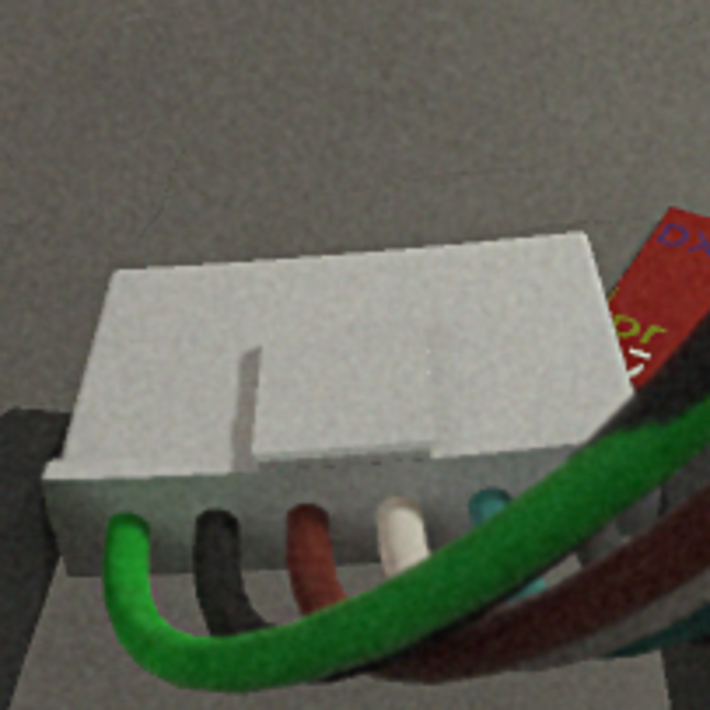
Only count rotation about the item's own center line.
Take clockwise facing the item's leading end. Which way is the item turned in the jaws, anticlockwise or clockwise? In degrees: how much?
Clockwise, 7°
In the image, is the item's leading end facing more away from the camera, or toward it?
Away
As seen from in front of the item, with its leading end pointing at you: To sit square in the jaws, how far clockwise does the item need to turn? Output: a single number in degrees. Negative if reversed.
-7
